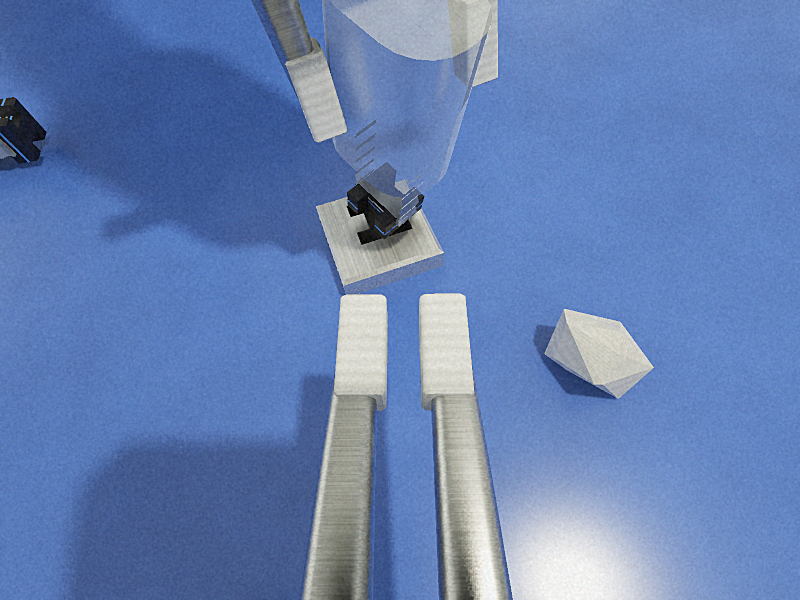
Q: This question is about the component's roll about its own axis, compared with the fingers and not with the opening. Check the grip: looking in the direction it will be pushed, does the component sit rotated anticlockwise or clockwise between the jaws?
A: It sits rotated anticlockwise between the jaws.
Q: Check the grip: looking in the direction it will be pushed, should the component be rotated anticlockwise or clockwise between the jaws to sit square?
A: It should be rotated clockwise between the jaws.
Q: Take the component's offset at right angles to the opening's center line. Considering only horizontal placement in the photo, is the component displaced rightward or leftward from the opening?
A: It's displaced rightward.
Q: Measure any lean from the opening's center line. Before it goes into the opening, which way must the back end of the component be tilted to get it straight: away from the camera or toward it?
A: The back end must be tilted 10° away from the camera.
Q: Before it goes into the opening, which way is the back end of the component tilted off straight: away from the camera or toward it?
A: The back end is tilted 10° toward the camera.
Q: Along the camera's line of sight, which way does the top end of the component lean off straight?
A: Toward the camera
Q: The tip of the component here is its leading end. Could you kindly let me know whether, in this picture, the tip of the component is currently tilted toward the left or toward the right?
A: The tip is tilted toward the left.
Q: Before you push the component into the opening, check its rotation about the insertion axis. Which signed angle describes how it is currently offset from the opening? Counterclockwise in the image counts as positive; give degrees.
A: +25°
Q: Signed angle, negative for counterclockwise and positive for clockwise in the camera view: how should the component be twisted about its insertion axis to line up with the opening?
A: 25°
